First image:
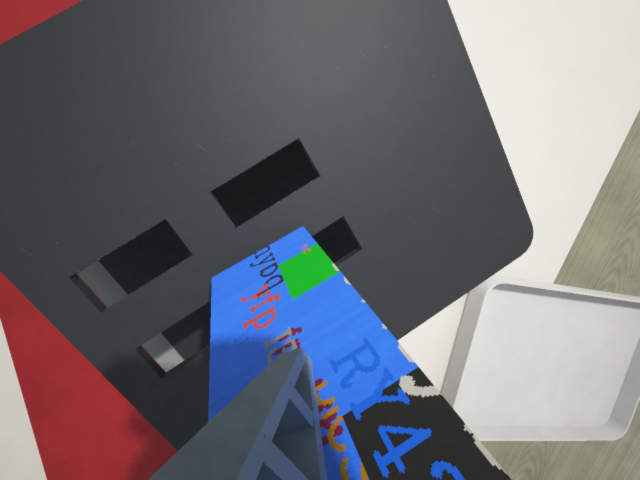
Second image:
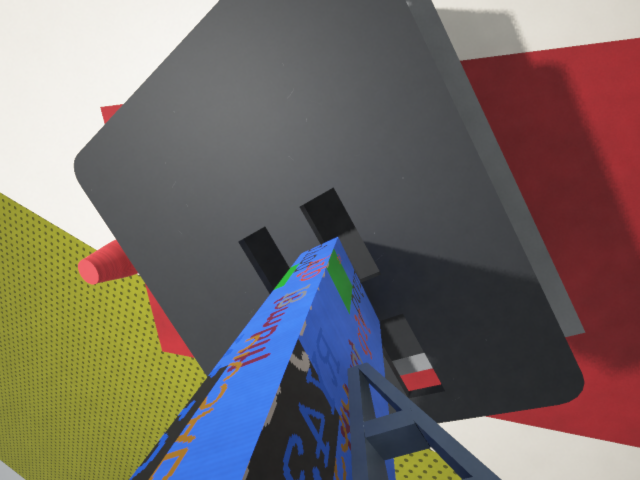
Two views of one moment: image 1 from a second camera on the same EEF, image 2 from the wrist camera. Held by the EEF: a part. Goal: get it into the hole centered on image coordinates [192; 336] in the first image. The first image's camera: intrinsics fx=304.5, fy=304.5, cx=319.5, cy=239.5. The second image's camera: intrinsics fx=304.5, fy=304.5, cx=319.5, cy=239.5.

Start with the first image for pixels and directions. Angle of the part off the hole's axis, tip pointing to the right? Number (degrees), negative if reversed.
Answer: -8

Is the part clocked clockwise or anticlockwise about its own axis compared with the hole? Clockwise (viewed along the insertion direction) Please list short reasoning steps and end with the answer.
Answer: Across its tip, its midline runs from (227, 289) to (307, 243)
Matched to the hole, that would run from (228, 291) to (306, 241)
So it's rolled about 3° clockwise
Answer: clockwise

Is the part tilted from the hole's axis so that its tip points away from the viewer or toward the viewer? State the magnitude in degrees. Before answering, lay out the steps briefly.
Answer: Tip at (268, 266)
50 mm back along its center line: (308, 379)
If it were straight, that would be at (279, 342)
The difference has a component of 36.8 px away from the viewer
At about 5.11 px/mm, that's 36.8 / 5.11 = 7.2 mm
Its back end leans asin(7.2 / 50) = 8° that way, so its tip points toward the viewer
Answer: toward, 8 deg

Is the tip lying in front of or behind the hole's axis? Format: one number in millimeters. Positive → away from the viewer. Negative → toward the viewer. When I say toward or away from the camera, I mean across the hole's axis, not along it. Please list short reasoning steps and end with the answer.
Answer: The first image: tip at (268, 266), hole at (192, 336)
The second image: tip at (340, 286), hole at (405, 357)
Let g be the gap along the axis, d the offset away from the first image's camera, and s the offset to the right in the first image
s ≈ 19.7 mm
In the first image it looks -27.2 mm out along the axis: 0.49 g + 0.86 d - 0.15 s = -27.2
In the second image it looks -23.6 mm across the axis (right is positive): 0.97 d + 0.25 s = -23.6
Solving: g = 2.1 mm, d = -29.4 mm
Answer: -29.4

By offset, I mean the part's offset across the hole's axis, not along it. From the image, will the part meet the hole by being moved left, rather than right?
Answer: Yes

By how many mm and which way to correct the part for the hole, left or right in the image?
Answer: 19.7 mm left

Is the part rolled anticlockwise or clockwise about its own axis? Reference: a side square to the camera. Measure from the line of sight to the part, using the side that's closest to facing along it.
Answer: anticlockwise
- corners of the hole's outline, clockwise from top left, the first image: (134, 349), (222, 293), (246, 324), (162, 379)
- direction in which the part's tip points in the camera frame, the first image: [-0.30, -0.35, 0.89]
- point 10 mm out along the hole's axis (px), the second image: (403, 377)
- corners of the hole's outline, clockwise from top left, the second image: (366, 325), (402, 313), (445, 391), (408, 398)
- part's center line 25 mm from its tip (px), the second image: (334, 320)
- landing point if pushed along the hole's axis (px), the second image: (342, 283)
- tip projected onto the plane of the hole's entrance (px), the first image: (267, 264)

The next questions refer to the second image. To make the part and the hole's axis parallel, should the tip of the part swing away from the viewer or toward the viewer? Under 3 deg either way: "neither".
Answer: toward

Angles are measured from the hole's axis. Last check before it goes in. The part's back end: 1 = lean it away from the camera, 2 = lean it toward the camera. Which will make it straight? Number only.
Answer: 1

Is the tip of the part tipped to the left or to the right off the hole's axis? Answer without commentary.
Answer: left
